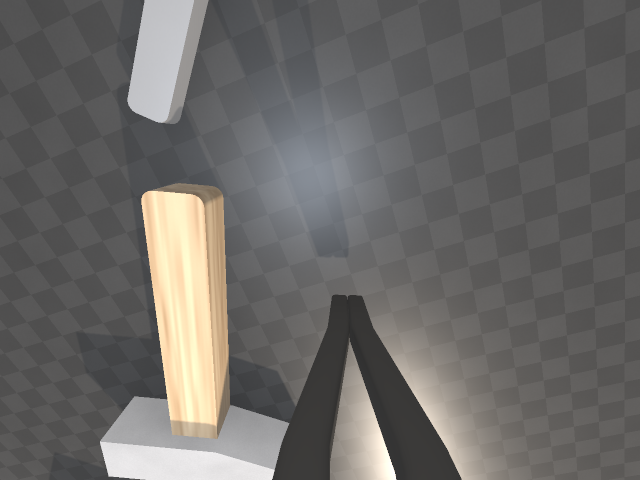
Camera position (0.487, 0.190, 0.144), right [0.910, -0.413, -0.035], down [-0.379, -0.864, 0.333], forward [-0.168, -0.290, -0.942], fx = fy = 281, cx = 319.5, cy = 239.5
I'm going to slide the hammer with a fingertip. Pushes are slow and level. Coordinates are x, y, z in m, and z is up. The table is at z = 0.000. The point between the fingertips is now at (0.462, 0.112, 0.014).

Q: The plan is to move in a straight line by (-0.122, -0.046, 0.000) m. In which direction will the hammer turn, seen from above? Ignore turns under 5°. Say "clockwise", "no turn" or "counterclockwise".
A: counterclockwise
